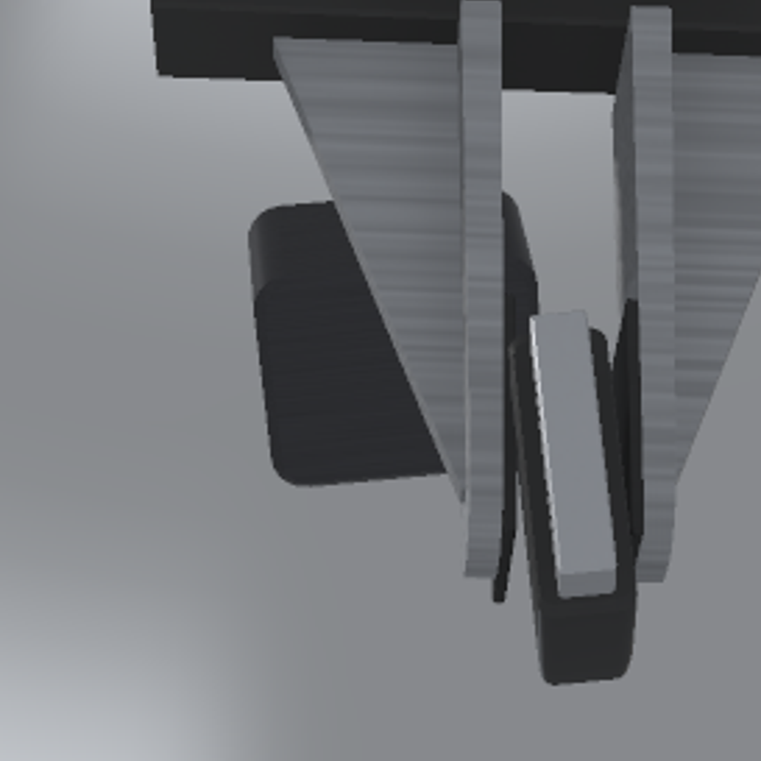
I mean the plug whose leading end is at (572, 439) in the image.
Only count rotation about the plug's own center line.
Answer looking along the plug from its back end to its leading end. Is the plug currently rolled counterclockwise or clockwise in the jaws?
clockwise

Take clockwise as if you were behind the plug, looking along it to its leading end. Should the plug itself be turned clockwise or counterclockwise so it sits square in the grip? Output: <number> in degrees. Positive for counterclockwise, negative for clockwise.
5.8
